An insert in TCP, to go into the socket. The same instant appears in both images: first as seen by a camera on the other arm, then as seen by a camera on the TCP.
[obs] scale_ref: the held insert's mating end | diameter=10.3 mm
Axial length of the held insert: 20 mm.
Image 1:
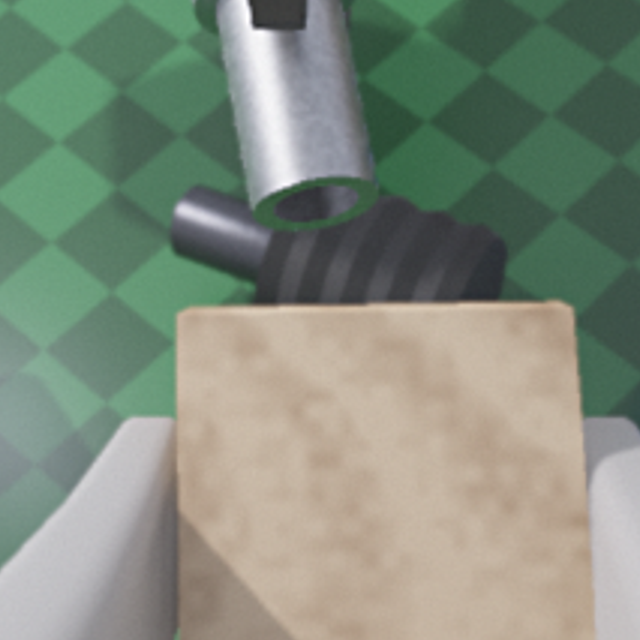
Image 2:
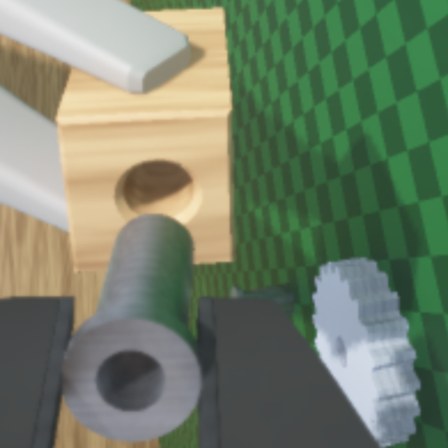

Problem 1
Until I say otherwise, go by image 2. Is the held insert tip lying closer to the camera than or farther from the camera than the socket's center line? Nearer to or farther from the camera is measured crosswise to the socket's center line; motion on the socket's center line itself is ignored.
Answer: Closer

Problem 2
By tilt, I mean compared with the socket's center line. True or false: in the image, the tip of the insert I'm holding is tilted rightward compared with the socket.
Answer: True
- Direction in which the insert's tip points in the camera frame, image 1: [0.18, 0.95, -0.24]
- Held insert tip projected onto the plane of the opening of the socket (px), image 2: [159, 175]
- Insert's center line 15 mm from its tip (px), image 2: [138, 339]
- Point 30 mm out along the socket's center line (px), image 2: [144, 386]
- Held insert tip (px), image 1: [316, 204]
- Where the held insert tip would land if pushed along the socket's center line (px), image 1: [321, 373]
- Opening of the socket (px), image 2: [158, 195]
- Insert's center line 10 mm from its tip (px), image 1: [294, 91]
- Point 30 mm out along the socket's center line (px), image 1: [354, 30]
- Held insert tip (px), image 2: [154, 250]
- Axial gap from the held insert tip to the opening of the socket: 14.5 mm
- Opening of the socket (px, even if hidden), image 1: [367, 371]

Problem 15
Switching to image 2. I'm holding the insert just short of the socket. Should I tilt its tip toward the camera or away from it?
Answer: Toward the camera.

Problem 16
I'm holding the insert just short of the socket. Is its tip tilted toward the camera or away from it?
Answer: Away from the camera.

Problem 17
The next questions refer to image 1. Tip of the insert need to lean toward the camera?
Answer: Yes
